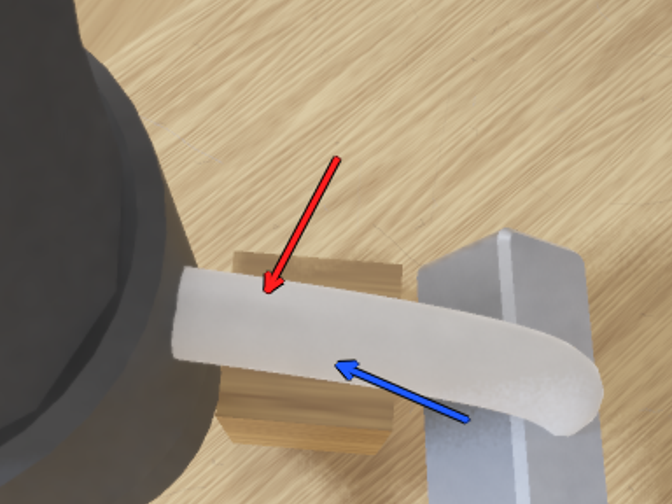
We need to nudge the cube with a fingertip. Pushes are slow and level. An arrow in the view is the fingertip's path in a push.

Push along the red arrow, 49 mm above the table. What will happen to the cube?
It slides, and turns counterclockwise by about 20° (seen from above).

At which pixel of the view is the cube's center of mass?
(310, 361)

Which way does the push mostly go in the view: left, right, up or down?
down

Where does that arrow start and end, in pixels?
From (336, 159) to (267, 289)
